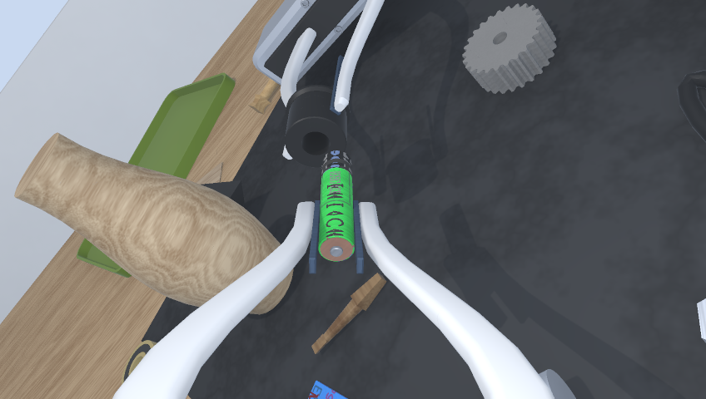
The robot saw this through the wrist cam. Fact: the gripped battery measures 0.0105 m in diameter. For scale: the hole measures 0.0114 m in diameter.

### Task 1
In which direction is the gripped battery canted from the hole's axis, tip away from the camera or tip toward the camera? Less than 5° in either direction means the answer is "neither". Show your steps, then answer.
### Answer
Tip at [336, 162]
30 mm back along its center line: [336, 217]
If it were straight, that would be at [335, 220]
The difference has a component of 2.4 px toward the camera
At about 2.34 px/mm, that's 2.4 / 2.34 = 1.0 mm
Its back end leans asin(1.0 / 30) = 2° that way, so its tip points away from the camera
Answer: neither

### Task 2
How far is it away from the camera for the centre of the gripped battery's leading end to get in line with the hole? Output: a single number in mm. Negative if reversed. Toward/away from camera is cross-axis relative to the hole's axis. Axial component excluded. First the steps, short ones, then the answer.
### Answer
Tip at [336, 162], hole at [315, 143]
Gap along the axis ≈ 22.4 mm
Pushed straight in, it lands at [337, 127]
Its miss has a component of 17.2 px toward the camera
Scale that way ≈ 2.12 px/mm
Offset = 17.2 / 2.12 = 8.1 mm
Answer: 8.1
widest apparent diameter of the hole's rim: 29 px
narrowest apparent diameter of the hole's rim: 23 px
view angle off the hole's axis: 35°
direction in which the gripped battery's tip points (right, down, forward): [-0.02, -0.63, 0.78]
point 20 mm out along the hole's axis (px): [313, 174]
